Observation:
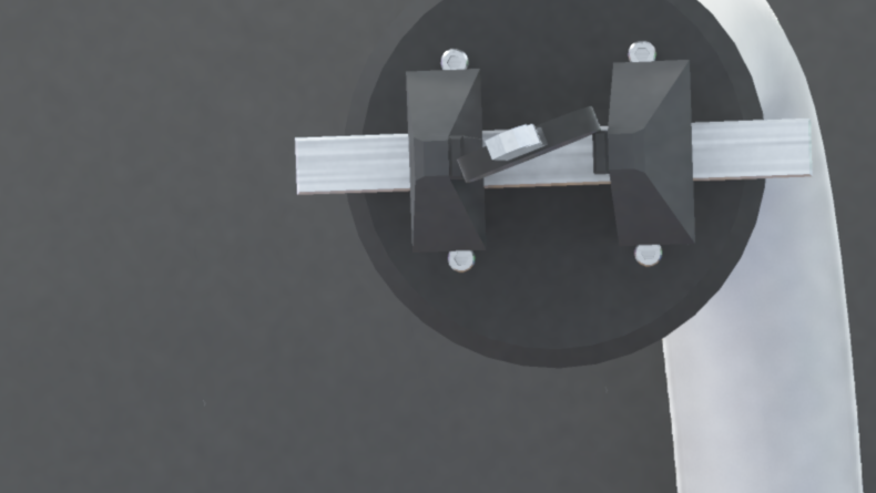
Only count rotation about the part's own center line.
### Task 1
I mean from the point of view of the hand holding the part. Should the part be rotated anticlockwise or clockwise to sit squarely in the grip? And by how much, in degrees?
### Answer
Anticlockwise, 19.5 degrees
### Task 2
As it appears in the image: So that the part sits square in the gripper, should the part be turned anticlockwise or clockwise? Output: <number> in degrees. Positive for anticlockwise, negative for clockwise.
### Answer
-19.5
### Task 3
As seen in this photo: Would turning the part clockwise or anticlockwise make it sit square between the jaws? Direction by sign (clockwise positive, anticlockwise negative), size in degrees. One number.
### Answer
19.5
